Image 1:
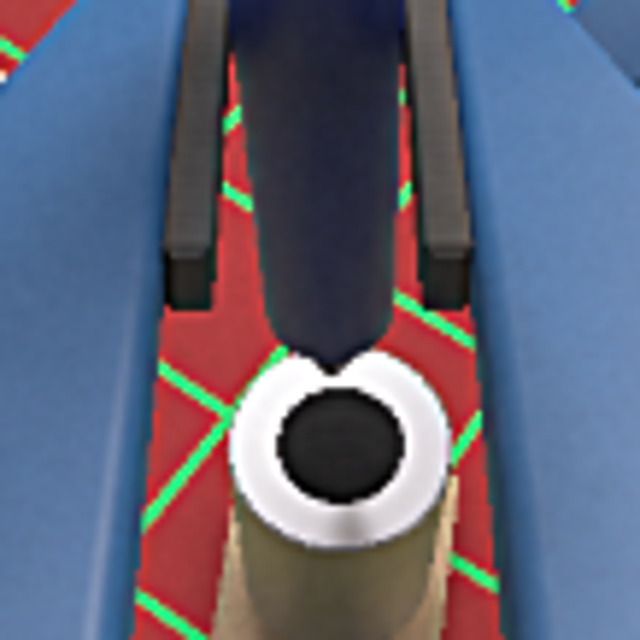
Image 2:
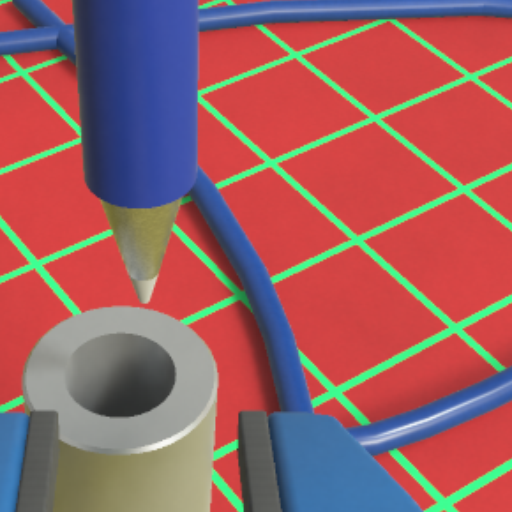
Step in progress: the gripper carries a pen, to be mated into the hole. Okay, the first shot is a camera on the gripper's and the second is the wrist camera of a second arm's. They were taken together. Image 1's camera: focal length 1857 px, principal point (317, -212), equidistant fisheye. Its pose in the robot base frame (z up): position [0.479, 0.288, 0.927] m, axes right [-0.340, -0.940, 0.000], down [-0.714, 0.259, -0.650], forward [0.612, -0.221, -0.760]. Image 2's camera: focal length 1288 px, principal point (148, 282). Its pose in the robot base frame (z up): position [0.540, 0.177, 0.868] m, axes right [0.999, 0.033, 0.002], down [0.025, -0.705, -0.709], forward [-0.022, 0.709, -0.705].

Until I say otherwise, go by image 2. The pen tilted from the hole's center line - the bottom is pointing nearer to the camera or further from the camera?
Nearer
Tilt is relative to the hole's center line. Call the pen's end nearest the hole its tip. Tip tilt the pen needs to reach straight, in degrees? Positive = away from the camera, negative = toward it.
+2°
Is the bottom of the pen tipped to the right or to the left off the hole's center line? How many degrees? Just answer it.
Right, 1°
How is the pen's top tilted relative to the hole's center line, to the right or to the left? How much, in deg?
Left, 1°
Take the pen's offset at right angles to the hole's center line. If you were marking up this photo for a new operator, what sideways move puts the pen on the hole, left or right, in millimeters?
Left, 2.5 mm
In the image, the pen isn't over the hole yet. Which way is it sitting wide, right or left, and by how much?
Right, 2.5 mm
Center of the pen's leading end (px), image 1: (332, 374)
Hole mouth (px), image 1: (340, 444)
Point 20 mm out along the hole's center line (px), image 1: (343, 360)
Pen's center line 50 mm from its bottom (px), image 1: (320, 93)
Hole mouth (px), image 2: (120, 374)
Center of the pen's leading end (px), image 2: (144, 299)
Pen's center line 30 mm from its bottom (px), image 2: (136, 38)
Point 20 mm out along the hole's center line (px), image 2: (117, 233)
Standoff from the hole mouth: 11.3 mm
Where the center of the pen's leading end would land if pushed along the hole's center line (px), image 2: (144, 375)
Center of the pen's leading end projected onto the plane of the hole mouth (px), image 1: (331, 420)
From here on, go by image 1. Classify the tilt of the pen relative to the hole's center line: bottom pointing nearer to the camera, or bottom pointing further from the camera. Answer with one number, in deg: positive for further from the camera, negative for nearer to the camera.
2
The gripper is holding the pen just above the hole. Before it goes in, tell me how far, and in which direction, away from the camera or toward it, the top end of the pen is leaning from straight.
2 degrees, toward the camera
